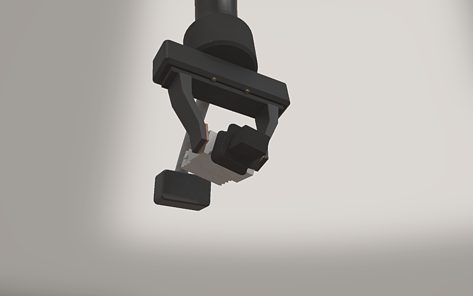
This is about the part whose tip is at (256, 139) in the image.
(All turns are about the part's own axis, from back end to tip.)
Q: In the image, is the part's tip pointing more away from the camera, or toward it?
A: Toward
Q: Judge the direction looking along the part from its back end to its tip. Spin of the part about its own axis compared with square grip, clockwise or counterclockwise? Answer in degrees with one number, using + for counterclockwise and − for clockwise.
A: 9
